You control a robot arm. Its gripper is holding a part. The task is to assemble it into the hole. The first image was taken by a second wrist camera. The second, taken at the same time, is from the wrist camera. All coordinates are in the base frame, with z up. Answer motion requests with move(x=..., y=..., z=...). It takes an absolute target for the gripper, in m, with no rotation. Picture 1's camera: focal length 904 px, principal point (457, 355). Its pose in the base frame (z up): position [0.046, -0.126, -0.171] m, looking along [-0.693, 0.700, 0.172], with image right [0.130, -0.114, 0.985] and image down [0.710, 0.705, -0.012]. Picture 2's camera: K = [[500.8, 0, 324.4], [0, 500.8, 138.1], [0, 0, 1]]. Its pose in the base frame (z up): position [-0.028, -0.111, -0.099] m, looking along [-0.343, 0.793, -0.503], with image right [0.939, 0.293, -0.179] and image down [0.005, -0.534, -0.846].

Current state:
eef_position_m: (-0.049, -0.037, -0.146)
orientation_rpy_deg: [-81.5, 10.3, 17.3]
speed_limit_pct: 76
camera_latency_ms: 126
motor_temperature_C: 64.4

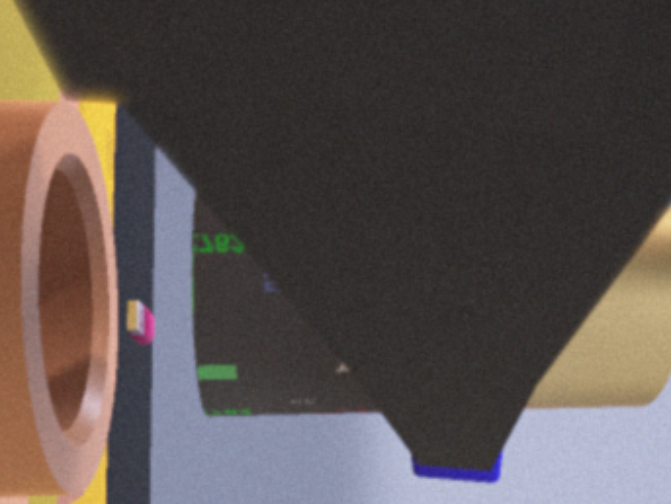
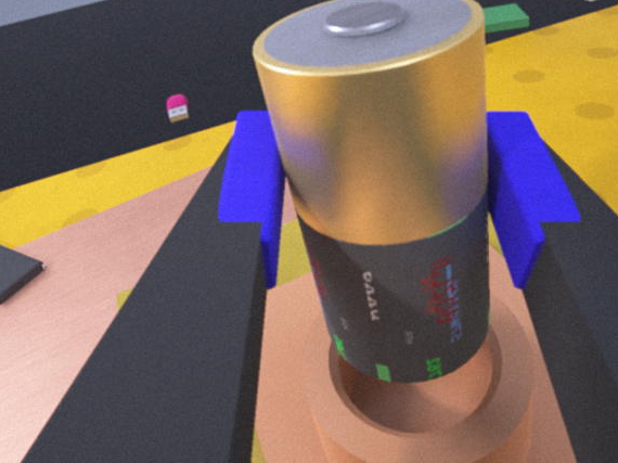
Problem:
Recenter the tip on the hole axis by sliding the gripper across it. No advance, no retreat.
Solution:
move(x=-0.049, y=-0.035, z=-0.146)
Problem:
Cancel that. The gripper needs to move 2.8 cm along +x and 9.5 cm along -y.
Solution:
move(x=-0.021, y=-0.132, z=-0.146)
